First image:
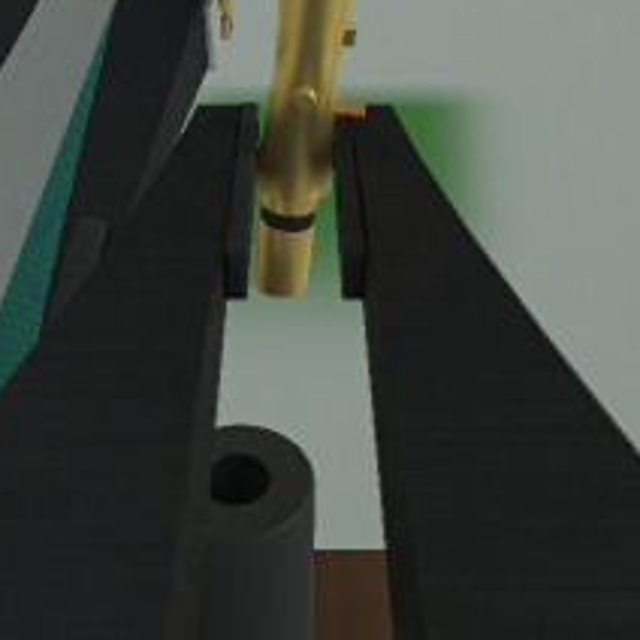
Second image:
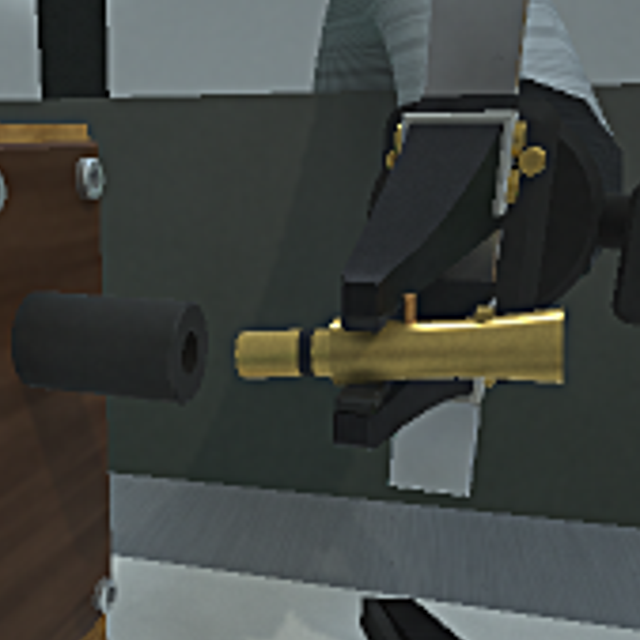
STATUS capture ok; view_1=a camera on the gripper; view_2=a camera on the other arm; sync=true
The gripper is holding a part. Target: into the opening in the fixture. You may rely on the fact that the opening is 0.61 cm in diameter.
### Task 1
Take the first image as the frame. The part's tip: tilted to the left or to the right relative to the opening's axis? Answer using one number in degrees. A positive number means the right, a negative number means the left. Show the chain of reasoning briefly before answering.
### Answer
Tip at [279, 282]
20 mm back along its center line: [303, 93]
If it were straight, that would be at [278, 92]
The difference has a component of 24.8 px to the right
At about 10.79 px/mm, that's 24.8 / 10.79 = 2.3 mm
Its tail end leans asin(2.3 / 20) = 7° that way, so its tip points to the left
Final answer: -7

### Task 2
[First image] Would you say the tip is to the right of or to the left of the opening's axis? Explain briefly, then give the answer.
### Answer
Tip at [279, 282], opening at [236, 477]
Gap along the axis ≈ 11.3 mm
Pushed straight in, it lands at [279, 381]
Its miss has a component of 44.0 px to the right
Scale that way ≈ 10.6 px/mm
Offset = 44.0 / 10.6 = 4.2 mm
Final answer: right

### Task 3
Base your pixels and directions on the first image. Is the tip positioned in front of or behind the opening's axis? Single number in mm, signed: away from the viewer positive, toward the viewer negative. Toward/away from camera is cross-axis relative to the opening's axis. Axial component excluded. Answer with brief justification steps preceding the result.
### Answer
The first image: tip at [279, 282], opening at [236, 477]
The second image: tip at [242, 355], opening at [191, 353]
Let g be the gap along the axis, d the offset away from the first image's camera, and s the offset to the right in the first image
s ≈ 4.1 mm
In the first image it looks 16.6 mm out along the axis: 0.74 g + 0.67 d - 0.02 s = 16.6
In the second image it looks 6.0 mm out along the axis: 0.94 g - 0.34 d - 0.1 s = 6.0
Solving: g = 11.3 mm, d = 12.4 mm
Final answer: +12.4
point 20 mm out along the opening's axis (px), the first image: [233, 278]
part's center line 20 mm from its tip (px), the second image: [421, 349]
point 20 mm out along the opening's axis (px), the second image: [338, 366]
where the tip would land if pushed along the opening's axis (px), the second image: [153, 347]
